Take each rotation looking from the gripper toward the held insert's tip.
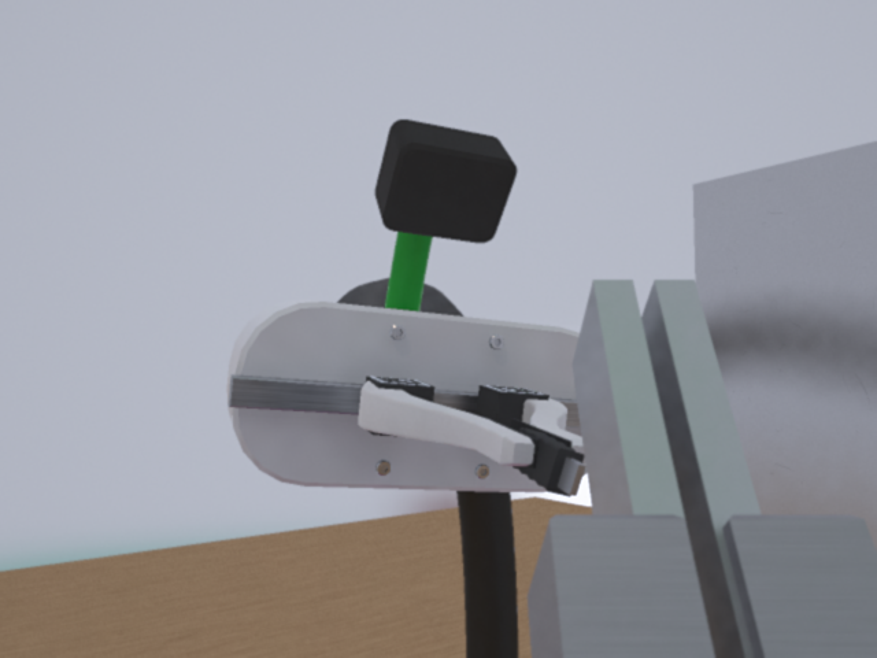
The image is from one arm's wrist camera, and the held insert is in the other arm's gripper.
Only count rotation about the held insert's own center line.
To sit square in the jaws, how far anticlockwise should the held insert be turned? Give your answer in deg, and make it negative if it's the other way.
-10.4
